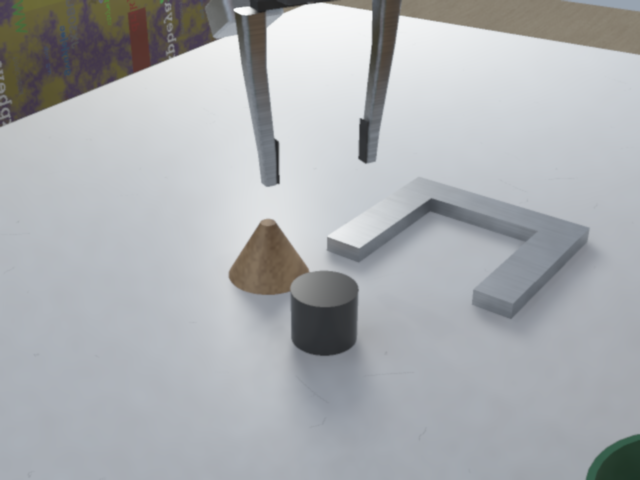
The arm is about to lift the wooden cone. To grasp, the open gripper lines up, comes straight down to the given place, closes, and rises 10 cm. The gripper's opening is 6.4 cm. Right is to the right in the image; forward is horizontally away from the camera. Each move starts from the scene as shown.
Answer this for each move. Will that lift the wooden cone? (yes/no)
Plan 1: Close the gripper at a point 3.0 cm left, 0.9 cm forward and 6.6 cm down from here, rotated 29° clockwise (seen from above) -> no
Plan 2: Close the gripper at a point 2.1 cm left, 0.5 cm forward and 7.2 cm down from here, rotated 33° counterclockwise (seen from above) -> no
